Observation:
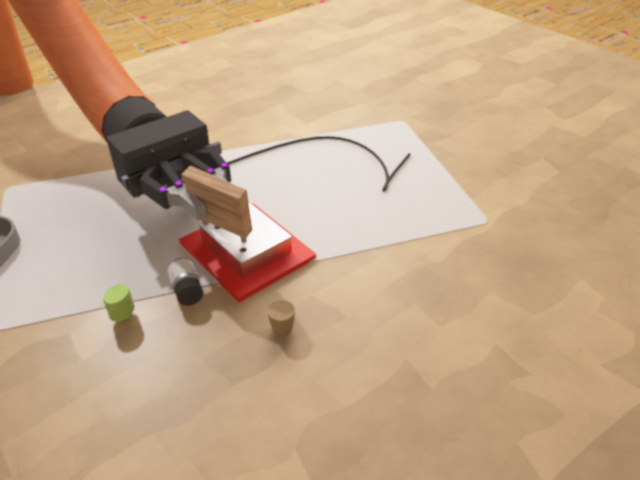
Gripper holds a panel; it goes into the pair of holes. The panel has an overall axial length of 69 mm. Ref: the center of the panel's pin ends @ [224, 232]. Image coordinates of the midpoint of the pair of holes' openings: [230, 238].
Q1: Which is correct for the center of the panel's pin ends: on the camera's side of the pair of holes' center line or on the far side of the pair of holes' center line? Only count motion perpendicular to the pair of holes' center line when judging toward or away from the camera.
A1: Far side

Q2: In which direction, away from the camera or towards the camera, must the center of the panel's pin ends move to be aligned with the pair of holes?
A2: Towards

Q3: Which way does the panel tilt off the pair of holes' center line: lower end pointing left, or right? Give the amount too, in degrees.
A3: 3° right

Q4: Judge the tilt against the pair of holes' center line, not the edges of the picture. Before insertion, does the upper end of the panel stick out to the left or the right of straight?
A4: left

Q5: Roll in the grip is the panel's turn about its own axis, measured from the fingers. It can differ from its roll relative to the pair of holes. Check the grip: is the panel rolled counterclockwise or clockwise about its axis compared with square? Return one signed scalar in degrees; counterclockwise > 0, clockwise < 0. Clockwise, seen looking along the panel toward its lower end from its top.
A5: 24

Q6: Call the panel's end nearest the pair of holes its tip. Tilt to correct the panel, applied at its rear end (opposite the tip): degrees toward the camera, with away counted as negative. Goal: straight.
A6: -11°

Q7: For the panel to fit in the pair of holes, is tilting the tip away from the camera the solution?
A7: No

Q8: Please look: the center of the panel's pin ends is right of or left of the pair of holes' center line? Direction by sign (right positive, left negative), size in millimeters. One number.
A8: -4.1

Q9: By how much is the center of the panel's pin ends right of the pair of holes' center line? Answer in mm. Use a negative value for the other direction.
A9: -4.1

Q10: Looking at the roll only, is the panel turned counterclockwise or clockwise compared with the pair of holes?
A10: Counterclockwise
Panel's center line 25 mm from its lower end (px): [221, 215]
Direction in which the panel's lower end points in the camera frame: [0.01, 0.61, 0.79]
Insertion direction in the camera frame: [0.01, 0.76, 0.66]
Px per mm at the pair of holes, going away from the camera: 0.7
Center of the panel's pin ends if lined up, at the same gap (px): [229, 234]
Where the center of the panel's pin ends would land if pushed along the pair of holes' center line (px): [225, 235]
